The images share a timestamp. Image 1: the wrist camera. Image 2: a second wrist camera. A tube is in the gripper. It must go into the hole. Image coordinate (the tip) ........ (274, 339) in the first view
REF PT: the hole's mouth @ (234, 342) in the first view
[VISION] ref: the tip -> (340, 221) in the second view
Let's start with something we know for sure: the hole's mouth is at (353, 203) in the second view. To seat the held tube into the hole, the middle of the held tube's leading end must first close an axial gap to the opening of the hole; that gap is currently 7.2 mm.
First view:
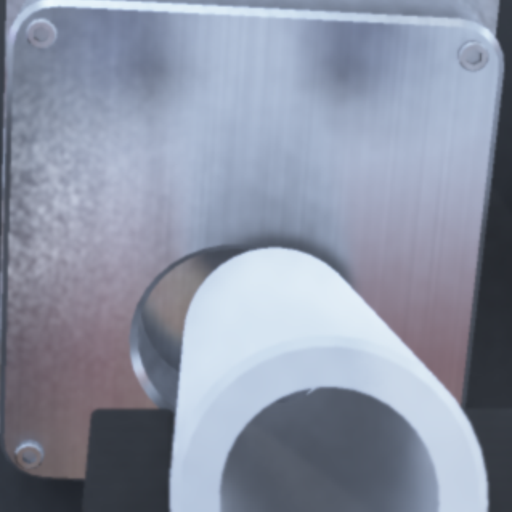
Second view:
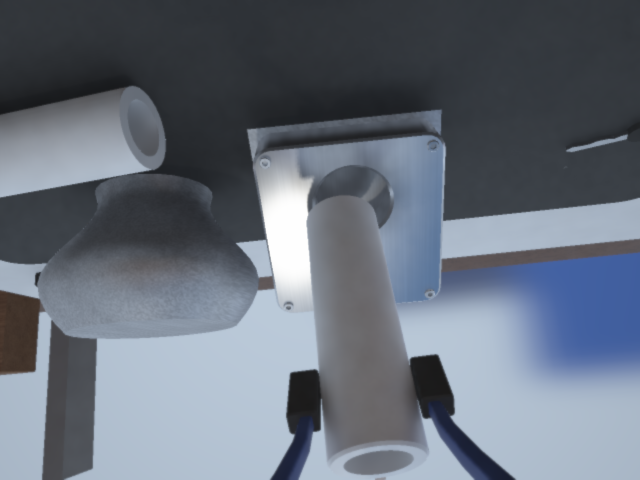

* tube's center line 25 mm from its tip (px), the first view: (283, 365)
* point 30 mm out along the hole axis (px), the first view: (240, 434)
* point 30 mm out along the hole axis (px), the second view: (360, 238)
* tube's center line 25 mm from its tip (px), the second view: (348, 267)
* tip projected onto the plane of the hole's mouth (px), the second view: (339, 213)
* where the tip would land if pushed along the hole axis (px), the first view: (272, 320)

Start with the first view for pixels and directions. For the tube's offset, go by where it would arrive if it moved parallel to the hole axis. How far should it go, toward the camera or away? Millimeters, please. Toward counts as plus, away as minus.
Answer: -3 mm

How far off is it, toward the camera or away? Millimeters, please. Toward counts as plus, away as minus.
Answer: +3 mm

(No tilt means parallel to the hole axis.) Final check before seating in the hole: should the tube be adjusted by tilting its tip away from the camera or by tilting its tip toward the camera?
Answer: It should be adjusted by tilting its tip 18° toward the camera.

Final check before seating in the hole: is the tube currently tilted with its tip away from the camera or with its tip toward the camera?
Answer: It is tilted with its tip 18° away from the camera.

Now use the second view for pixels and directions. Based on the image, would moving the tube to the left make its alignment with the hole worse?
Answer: Yes

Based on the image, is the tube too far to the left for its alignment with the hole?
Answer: Yes

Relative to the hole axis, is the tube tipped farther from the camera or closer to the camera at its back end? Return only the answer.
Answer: farther

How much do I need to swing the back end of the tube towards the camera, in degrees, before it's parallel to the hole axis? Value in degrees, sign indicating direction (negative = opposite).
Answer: 18

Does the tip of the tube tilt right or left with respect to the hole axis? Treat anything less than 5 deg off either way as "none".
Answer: none
